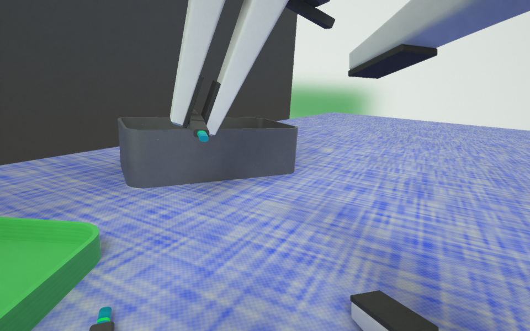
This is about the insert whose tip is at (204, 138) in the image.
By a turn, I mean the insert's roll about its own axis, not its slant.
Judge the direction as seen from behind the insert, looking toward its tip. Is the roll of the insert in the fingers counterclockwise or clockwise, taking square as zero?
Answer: Clockwise
